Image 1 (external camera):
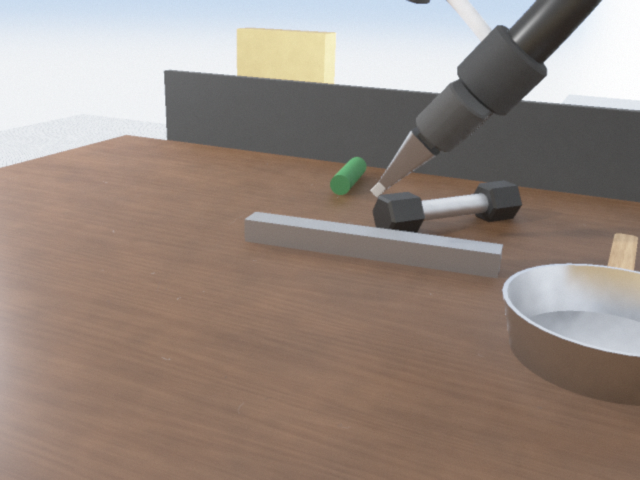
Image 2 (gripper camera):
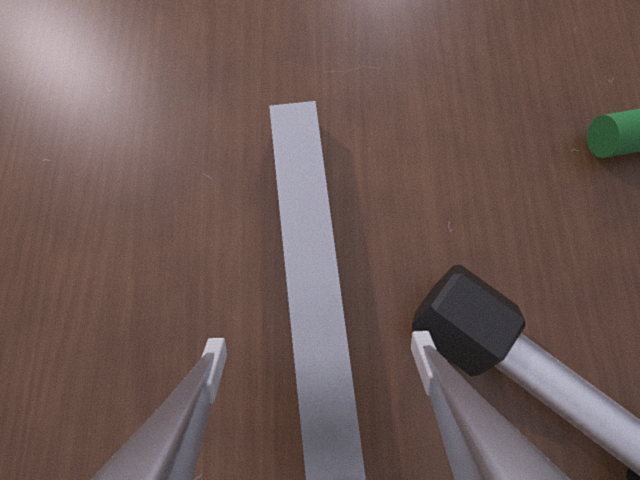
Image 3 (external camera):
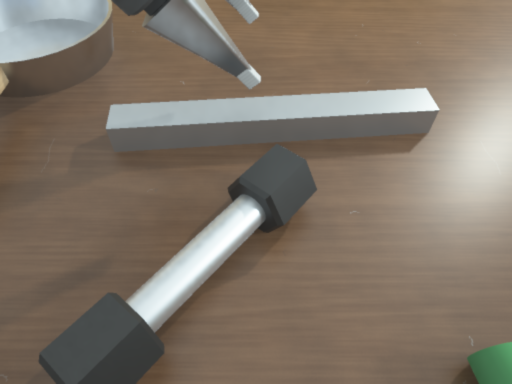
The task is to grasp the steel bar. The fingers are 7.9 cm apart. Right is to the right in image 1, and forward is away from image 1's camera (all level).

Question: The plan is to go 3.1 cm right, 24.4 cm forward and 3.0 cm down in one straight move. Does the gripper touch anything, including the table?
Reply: No
